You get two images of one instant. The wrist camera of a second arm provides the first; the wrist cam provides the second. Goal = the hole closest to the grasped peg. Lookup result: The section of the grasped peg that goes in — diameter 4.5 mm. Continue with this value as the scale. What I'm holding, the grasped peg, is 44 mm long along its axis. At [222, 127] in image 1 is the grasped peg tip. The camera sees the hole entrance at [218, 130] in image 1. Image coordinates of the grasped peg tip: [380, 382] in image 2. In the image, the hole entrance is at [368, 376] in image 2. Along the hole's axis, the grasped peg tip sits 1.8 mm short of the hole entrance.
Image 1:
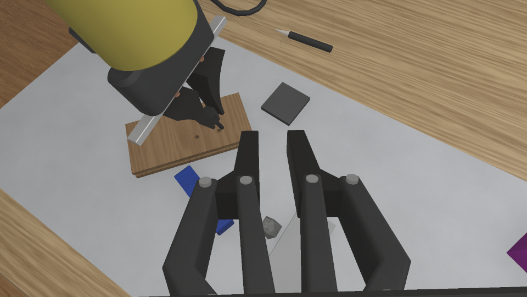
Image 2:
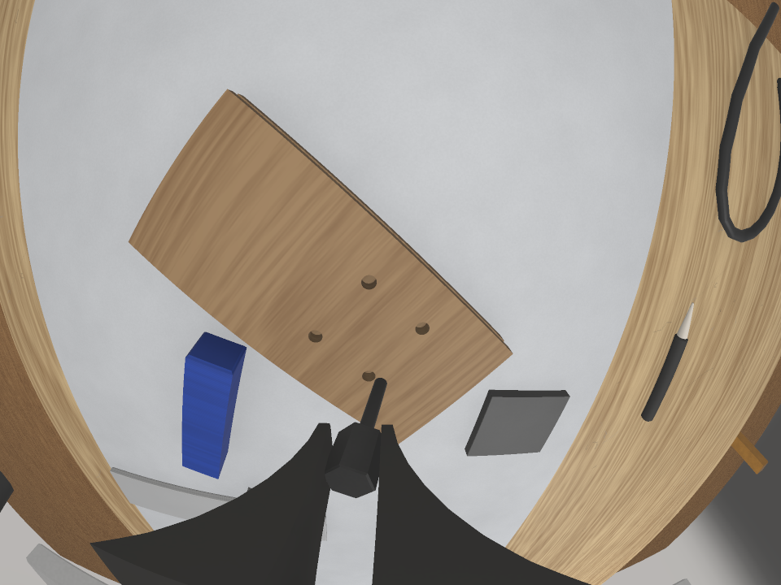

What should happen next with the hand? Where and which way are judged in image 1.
Swing the grasped peg's tail end 11 deg right and 8 deg to the far side, pivoting on its leading end. Shift the grasped peg 4 mm left and 1 mm to the near side. Then push it straight in.
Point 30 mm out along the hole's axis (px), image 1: [213, 115]
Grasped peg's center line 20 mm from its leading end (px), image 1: [215, 121]
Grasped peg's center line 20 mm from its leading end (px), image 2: [368, 421]
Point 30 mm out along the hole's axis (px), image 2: [371, 439]
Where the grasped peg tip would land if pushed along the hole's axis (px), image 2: [380, 379]
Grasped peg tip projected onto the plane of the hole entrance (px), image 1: [222, 128]
